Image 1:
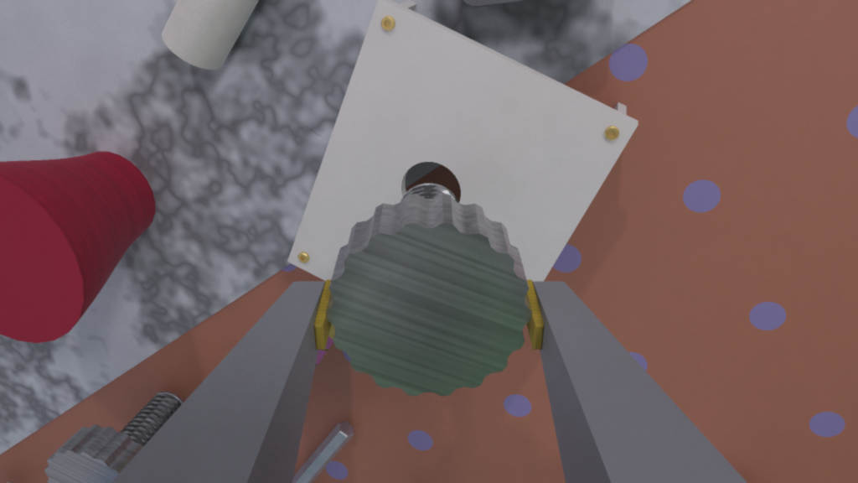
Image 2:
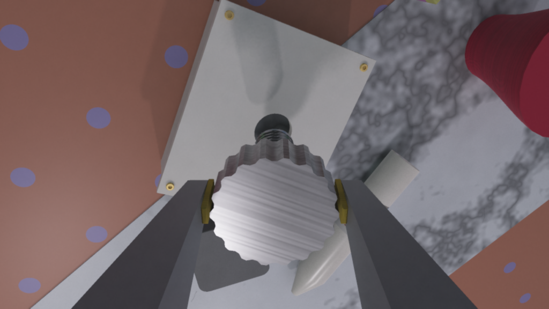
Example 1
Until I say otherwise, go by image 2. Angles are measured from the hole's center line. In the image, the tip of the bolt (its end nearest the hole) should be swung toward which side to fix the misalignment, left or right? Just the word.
left

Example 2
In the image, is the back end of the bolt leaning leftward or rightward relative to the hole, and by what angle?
Leftward, 15°

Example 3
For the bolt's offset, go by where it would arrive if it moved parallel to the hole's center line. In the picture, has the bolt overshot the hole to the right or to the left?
It has overshot to the left.

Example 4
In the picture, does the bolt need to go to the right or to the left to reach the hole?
It needs to go to the right.
